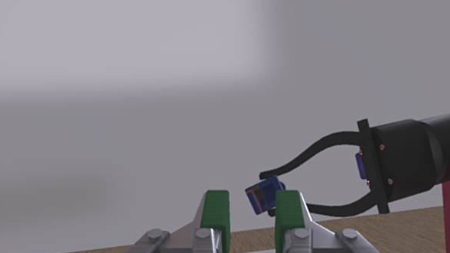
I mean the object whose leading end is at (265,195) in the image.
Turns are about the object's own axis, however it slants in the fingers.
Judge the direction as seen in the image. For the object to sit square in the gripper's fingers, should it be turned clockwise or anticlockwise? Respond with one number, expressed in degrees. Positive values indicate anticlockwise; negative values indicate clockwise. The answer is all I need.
-12
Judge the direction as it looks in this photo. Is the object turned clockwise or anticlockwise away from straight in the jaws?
anticlockwise
